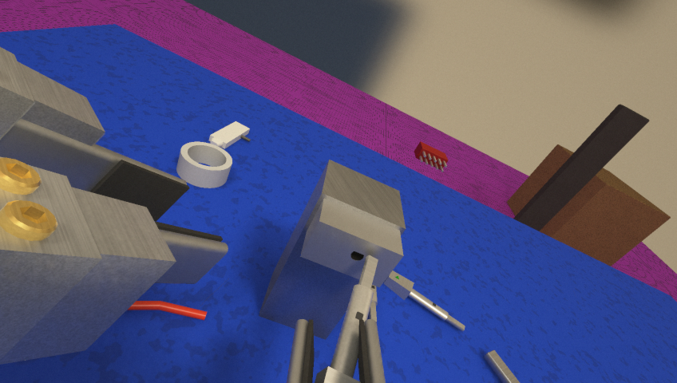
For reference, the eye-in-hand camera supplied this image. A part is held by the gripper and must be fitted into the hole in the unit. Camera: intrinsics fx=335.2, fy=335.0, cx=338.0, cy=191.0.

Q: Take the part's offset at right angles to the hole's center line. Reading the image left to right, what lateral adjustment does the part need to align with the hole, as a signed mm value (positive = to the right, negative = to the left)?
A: -5 mm

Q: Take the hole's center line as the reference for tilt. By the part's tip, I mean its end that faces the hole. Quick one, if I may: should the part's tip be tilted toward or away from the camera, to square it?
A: Away

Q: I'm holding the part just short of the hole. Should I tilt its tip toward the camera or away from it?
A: Away from the camera.

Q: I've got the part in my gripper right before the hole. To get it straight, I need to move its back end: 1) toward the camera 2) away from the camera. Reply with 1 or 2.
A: 1

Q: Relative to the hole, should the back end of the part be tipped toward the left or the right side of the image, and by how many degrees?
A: Toward the right side, 12.9 degrees

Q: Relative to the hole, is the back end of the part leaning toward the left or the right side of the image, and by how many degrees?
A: Toward the left side, 12.9 degrees
